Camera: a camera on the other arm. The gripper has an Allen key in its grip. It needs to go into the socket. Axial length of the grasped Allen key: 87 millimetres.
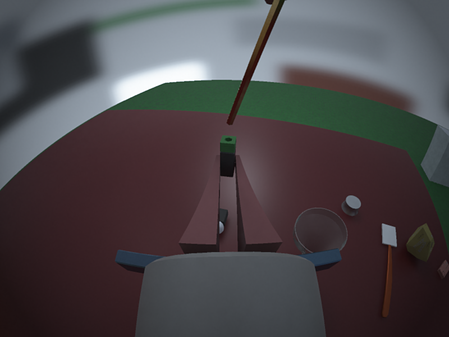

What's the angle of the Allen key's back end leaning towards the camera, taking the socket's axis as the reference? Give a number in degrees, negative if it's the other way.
22
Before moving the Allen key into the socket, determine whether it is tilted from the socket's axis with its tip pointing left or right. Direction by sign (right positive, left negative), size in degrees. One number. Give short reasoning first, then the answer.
Tip at [229, 123]
50 mm back along its center line: [264, 35]
If it were straight, that would be at [232, 26]
The difference has a component of 29.0 px right
At about 2.47 px/mm, that's 29.0 / 2.47 = 11.7 mm
Its back end leans asin(11.7 / 50) = 14° that way, so its tip points left
Answer: -14
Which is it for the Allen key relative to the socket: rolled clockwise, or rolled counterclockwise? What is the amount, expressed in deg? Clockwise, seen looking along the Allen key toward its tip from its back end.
Unclear from this view: probably between 57° clockwise and 7° counterclockwise. A closer look or another angle would help.
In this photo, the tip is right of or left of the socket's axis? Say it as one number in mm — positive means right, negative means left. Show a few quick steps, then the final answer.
Tip at [229, 123], socket at [228, 139]
Gap along the axis ≈ 9.0 mm
Pushed straight in, it lands at [229, 137]
Its miss has a component of 0.6 px right
Scale that way ≈ 1.81 px/mm
Offset = 0.6 / 1.81 = 0.3 mm
Answer: 0.3
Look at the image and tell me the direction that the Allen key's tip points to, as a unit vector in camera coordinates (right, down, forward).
[-0.23, 0.47, 0.85]
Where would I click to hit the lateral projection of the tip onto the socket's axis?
[228, 124]
